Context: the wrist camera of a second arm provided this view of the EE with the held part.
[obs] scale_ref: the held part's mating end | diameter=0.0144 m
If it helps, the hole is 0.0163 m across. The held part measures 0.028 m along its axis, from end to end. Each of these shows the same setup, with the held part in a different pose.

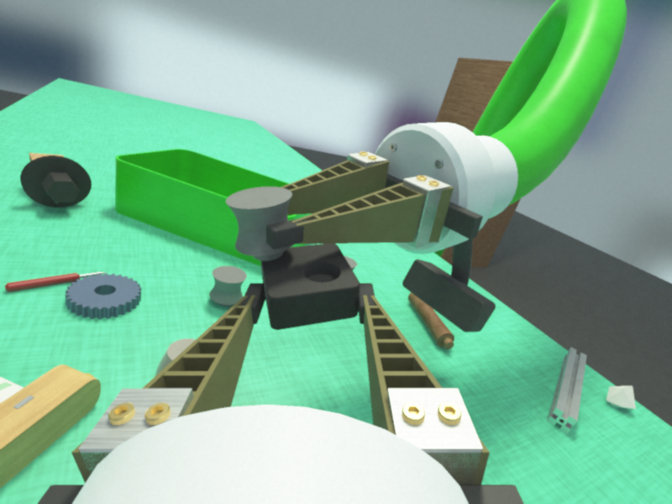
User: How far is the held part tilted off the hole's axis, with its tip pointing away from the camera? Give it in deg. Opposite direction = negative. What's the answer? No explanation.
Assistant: -1

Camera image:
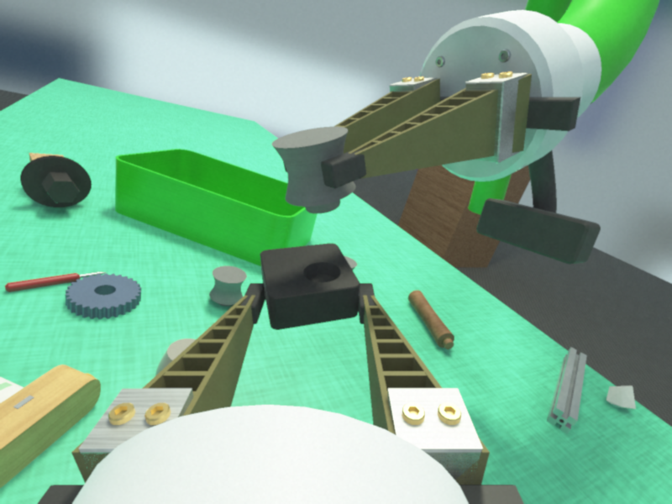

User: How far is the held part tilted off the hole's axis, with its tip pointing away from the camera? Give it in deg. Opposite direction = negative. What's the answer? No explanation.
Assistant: 1

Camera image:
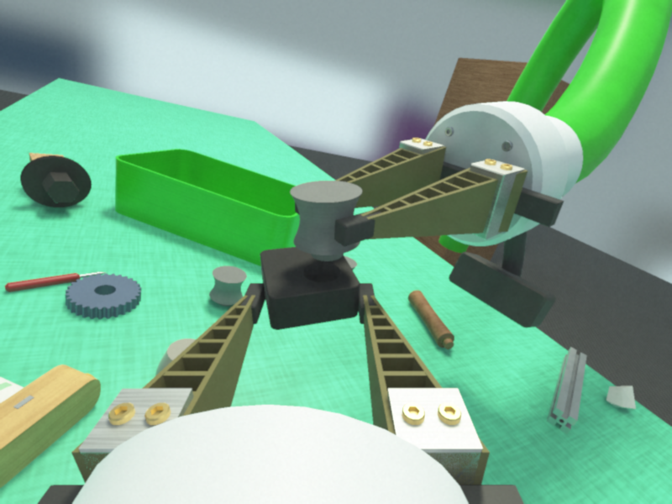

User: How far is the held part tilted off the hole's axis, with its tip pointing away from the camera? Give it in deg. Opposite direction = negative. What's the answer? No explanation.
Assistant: -2

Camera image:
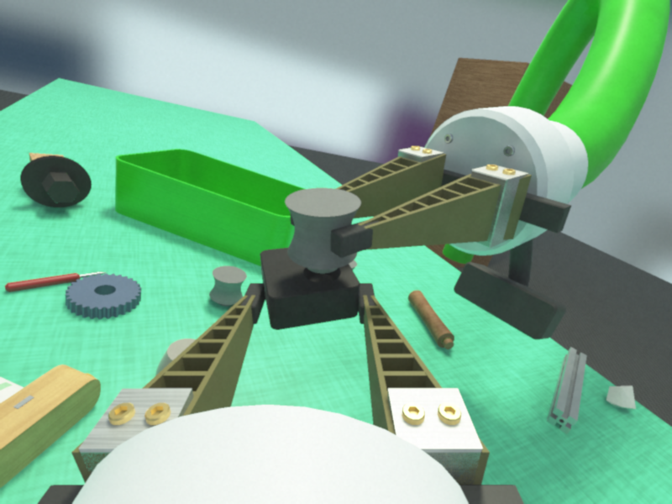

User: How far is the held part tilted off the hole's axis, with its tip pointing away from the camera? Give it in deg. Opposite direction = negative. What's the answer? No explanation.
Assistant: 1

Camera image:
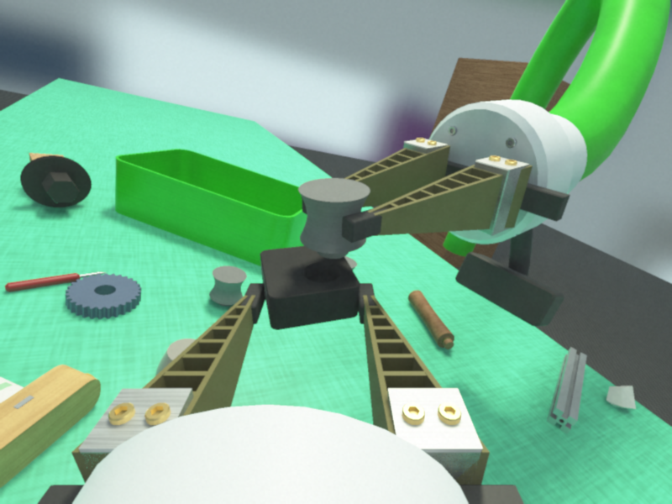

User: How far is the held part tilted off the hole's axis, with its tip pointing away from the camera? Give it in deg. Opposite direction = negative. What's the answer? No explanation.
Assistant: 0

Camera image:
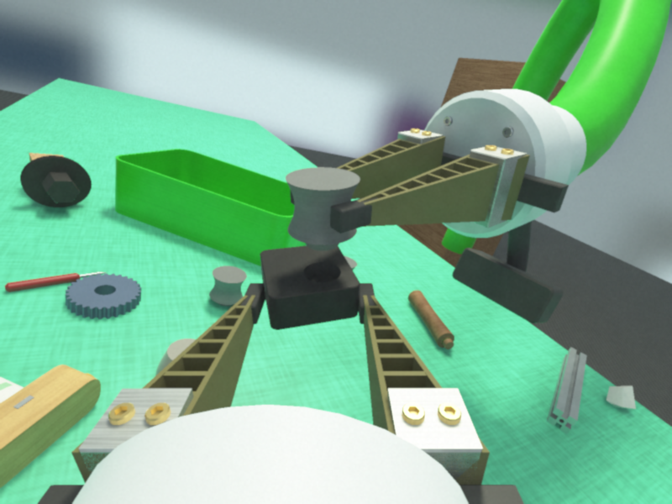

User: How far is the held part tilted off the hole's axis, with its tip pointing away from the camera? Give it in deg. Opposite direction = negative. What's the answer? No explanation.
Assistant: 0

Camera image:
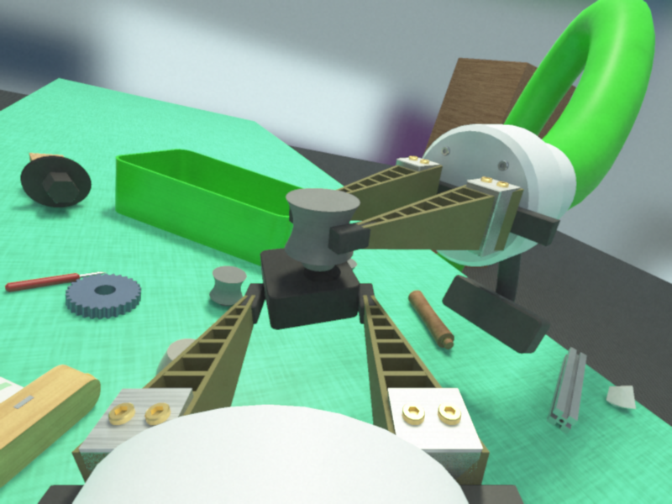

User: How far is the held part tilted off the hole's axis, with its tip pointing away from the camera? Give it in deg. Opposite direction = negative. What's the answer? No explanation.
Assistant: -3
